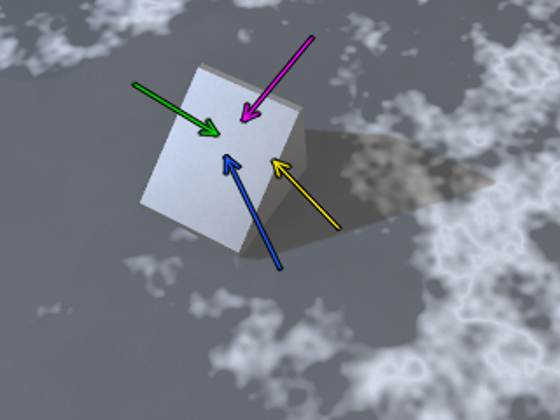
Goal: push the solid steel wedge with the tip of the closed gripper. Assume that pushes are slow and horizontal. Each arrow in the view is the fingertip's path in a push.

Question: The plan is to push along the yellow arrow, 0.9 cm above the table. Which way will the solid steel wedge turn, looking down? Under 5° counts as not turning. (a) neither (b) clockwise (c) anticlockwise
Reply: c
